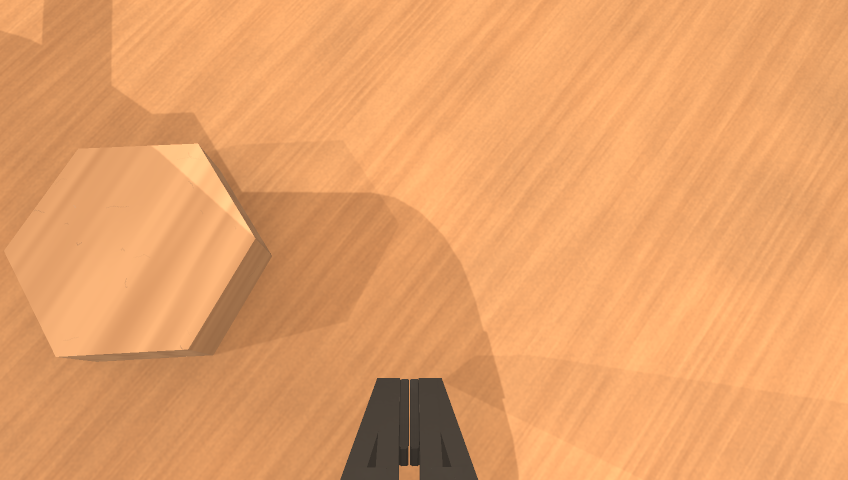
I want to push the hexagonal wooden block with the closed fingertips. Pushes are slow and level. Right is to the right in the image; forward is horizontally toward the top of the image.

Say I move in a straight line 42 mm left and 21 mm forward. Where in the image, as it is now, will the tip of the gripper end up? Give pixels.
(199, 279)

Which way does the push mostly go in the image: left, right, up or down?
left

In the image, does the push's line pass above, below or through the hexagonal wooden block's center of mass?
Through it

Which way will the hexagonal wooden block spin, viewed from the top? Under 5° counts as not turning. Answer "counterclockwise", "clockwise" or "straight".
straight

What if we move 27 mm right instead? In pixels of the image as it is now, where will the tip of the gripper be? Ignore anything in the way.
(547, 387)

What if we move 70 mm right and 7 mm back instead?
(771, 426)

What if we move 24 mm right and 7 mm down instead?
(528, 388)

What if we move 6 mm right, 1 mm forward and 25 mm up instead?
(449, 378)

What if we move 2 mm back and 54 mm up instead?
(409, 399)

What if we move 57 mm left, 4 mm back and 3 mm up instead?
(102, 410)
